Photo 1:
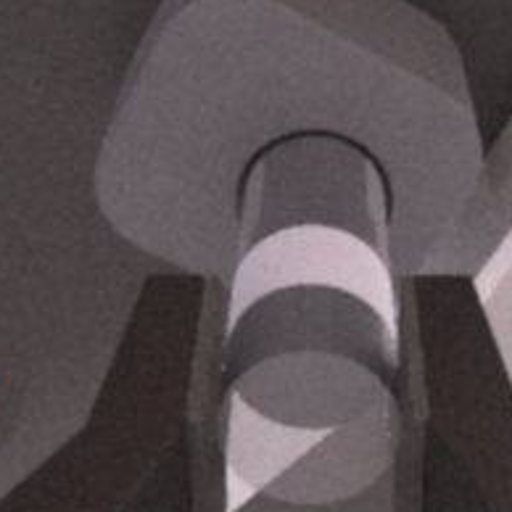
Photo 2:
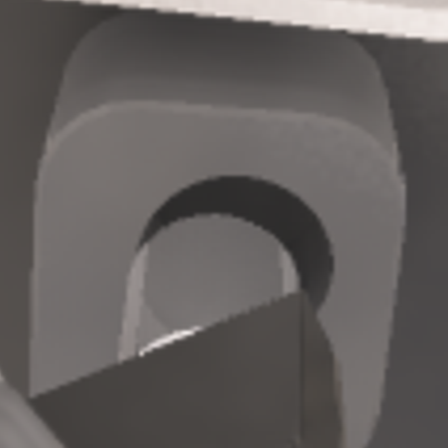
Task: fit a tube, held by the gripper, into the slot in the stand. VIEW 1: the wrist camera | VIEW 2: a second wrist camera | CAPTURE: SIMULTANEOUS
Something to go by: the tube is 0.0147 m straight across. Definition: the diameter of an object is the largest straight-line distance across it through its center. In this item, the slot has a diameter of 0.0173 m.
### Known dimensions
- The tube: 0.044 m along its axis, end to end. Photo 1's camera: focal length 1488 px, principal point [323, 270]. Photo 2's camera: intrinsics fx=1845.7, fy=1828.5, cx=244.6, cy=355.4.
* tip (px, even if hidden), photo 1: [314, 197]
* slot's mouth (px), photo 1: [313, 202]
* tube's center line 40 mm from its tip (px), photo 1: [309, 400]
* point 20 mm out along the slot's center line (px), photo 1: [312, 290]
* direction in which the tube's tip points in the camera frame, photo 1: [0.00, -0.46, 0.89]
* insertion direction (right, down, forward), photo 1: [0.00, -0.47, 0.89]
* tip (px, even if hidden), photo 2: [213, 287]
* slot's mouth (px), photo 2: [234, 266]
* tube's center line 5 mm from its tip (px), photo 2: [212, 313]
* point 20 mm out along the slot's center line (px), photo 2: [232, 373]
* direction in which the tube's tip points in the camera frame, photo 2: [0.00, -0.47, 0.88]
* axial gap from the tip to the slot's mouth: 3 mm
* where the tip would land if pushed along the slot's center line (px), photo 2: [214, 273]
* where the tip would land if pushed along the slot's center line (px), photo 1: [314, 186]

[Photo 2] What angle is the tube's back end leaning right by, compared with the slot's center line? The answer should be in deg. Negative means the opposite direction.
0

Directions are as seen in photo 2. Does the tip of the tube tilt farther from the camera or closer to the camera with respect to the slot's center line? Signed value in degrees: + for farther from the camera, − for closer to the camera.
0

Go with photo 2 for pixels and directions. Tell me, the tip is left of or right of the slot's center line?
left

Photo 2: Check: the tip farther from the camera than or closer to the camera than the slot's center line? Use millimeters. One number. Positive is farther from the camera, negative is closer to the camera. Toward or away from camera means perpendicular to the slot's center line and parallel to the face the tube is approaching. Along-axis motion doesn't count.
+1

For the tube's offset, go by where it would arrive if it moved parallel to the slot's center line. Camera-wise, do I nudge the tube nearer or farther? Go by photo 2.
nearer
